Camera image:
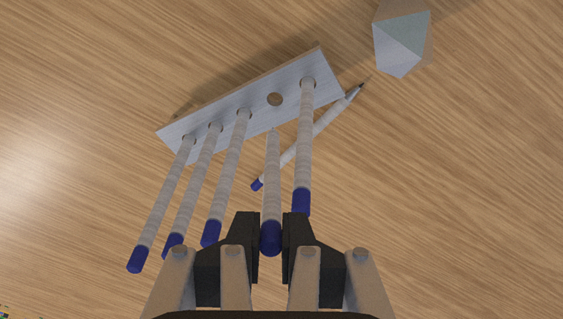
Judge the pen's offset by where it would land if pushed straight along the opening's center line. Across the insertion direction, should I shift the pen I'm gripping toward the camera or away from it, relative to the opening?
I should shift it toward the camera.
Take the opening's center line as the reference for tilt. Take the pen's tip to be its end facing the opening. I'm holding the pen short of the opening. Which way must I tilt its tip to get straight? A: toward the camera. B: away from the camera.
A
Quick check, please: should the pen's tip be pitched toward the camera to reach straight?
Yes
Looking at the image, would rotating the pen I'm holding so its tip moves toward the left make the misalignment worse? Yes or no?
Yes
